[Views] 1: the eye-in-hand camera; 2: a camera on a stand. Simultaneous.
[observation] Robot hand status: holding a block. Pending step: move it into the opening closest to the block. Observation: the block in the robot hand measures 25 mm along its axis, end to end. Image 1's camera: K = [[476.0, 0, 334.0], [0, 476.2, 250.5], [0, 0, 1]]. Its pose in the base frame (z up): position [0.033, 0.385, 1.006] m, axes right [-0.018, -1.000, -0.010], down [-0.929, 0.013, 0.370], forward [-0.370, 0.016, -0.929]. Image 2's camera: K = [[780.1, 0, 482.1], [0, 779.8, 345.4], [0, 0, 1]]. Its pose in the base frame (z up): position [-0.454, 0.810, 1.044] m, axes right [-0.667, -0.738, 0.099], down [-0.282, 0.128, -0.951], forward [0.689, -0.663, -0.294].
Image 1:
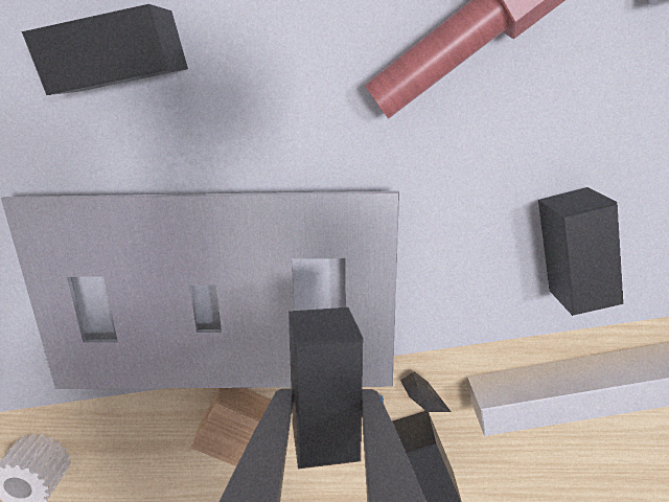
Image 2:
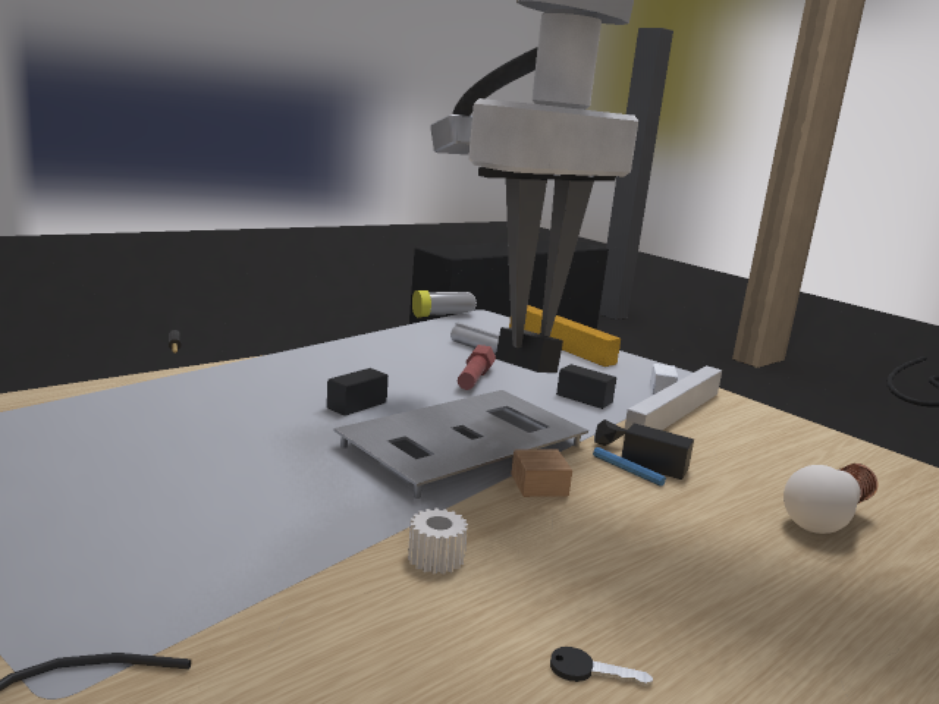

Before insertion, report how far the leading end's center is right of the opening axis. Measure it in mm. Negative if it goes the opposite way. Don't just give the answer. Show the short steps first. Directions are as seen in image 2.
Leading end at [525, 366], opening at [517, 418]
Gap along the axis ≈ 43.3 mm
Pushed straight in, it lands at [519, 418]
Its miss has a component of 1.9 px right
Scale that way ≈ 1.29 px/mm
Offset = 1.9 / 1.29 = 1.5 mm
=> 1.5
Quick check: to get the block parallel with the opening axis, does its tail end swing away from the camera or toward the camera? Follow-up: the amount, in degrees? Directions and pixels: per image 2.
11° toward
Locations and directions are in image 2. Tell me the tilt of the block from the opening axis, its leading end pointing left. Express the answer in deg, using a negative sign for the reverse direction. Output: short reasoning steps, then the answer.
Leading end at [525, 366]
20 mm back along its center line: [530, 340]
If it were straight, that would be at [528, 341]
The difference has a component of 1.5 px right
At about 1.32 px/mm, that's 1.5 / 1.32 = 1.1 mm
Its tail end leans asin(1.1 / 20) = 3° that way, so its leading end points left
=> 3
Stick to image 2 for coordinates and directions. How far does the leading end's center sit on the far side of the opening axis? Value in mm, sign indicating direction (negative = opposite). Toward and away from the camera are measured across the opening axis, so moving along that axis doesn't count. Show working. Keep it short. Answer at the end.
Image 2: leading end at [525, 366], opening at [517, 418]
Image 1: leading end at [319, 366], opening at [319, 308]
Let g be the gap along the axis, d the offset away from image 2's camera, and s the offset to the right in image 2
s ≈ 1.4 mm
In image 2 it looks 40.4 mm out along the axis: 0.93 g + 0.38 d = 40.4
In image 1 it looks 21.2 mm out along the axis: 0.48 g - 0.66 d + 0.58 s = 21.2
Solving: g = 43.2 mm, d = 0.5 mm
=> 0.5
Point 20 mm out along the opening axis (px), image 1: [318, 331]
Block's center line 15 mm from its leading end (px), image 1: [325, 388]
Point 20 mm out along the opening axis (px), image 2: [520, 394]
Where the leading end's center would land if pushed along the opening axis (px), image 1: [323, 309]
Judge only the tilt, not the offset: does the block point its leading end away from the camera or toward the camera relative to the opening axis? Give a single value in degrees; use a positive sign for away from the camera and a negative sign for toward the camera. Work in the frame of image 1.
6
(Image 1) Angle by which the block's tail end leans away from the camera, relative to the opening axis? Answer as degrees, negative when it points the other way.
-6
